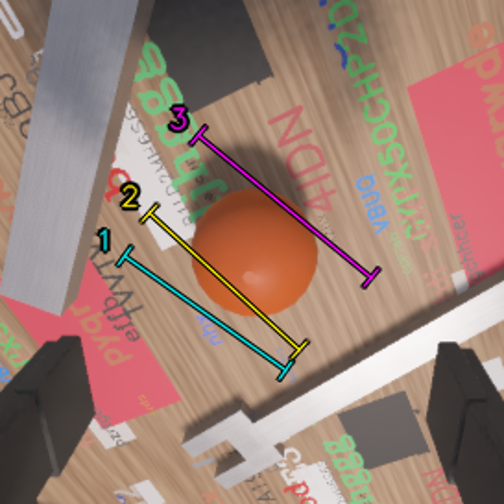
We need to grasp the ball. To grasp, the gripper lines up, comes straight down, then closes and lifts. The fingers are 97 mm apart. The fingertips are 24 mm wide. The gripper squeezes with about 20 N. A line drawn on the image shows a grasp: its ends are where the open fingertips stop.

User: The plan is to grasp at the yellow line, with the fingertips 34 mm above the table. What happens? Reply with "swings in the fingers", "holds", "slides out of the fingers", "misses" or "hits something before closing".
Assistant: holds
